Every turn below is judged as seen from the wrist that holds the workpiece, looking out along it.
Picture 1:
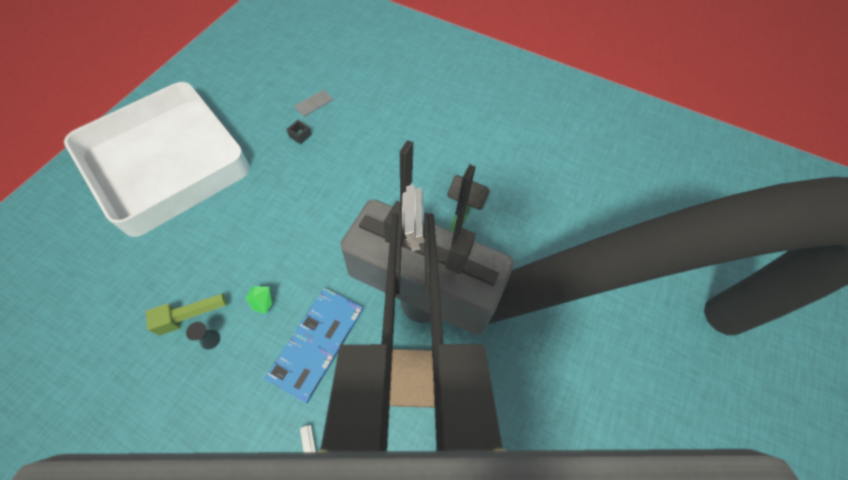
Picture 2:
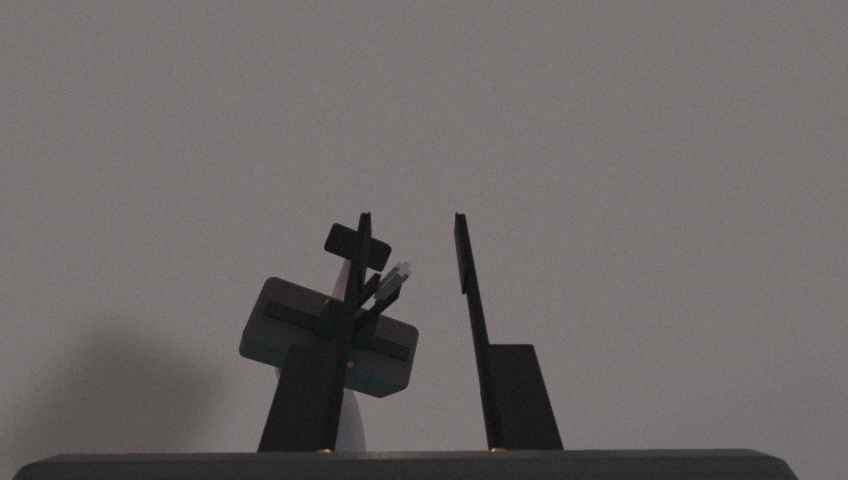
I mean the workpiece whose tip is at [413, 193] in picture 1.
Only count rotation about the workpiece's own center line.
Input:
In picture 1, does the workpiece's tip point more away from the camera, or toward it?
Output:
away
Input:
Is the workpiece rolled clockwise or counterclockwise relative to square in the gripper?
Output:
counterclockwise
